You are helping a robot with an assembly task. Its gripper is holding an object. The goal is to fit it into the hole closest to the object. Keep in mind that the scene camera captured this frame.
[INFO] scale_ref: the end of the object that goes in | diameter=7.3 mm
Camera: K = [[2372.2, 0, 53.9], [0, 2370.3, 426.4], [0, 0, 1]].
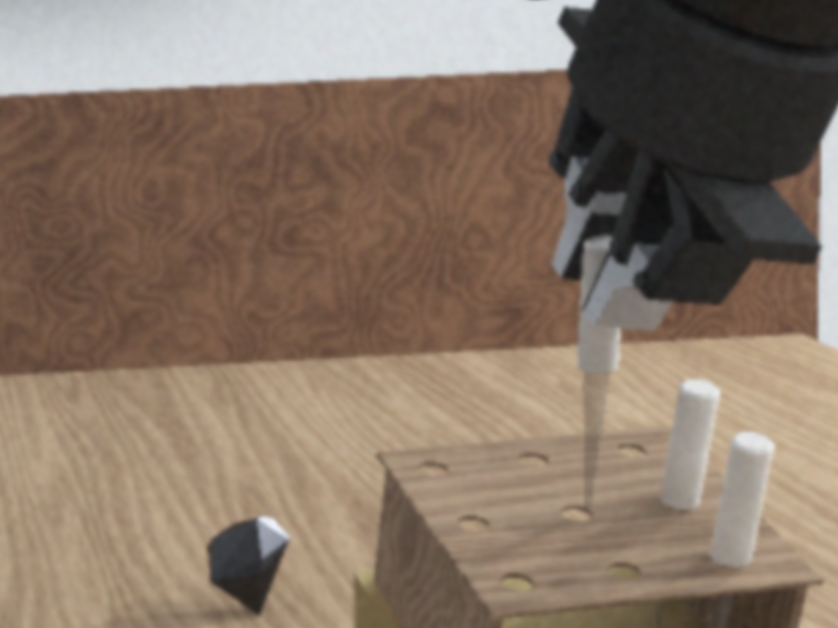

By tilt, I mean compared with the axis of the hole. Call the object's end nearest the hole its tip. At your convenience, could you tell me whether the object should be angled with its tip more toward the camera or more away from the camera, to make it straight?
Away
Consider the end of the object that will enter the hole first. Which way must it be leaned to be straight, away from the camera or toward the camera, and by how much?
Away from the camera, 2.8°
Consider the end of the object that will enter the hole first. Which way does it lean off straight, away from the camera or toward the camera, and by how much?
Toward the camera, 2.8°
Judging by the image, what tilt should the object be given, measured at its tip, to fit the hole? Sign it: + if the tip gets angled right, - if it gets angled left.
-4.4°
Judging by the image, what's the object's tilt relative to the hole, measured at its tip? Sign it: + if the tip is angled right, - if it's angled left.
4.4°
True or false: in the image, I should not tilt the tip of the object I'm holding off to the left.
False
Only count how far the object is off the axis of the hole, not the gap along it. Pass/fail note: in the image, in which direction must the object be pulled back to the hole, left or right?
Left
